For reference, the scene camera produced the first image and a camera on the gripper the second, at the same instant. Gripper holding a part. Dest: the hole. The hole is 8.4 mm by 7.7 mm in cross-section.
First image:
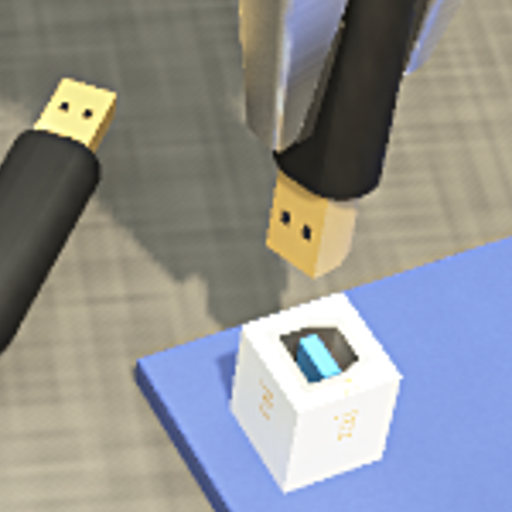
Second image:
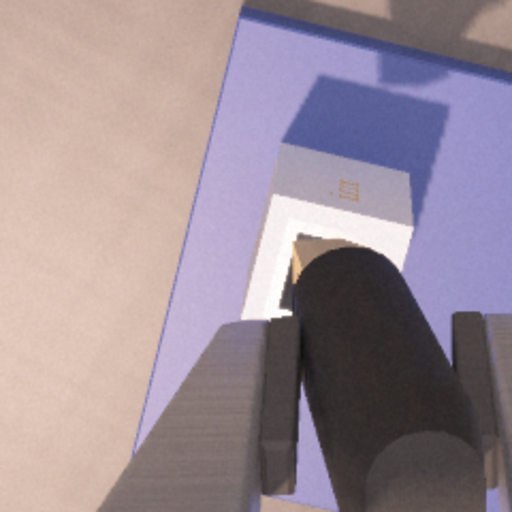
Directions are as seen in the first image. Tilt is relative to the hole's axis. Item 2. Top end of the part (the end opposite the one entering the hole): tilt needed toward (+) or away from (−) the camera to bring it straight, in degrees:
10°
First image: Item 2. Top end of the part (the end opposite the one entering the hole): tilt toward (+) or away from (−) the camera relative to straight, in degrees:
-10°
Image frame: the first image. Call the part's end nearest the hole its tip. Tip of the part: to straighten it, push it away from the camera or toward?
Away
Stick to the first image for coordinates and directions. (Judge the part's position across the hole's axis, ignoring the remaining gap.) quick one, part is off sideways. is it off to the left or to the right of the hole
to the left
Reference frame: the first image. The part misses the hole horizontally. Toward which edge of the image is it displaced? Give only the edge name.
left
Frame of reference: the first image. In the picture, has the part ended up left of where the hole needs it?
Yes
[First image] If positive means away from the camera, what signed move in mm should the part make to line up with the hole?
-4 mm
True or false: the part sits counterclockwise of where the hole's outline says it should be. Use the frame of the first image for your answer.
True.
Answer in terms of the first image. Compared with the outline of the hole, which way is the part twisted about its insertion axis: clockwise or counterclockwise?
It's twisted counterclockwise.
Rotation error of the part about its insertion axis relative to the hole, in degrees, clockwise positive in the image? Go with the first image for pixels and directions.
-16
